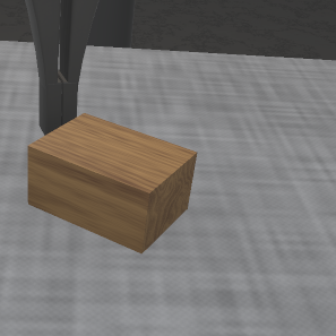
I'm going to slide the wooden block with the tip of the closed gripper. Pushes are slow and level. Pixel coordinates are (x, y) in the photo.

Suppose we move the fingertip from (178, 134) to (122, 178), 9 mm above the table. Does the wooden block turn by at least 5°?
No
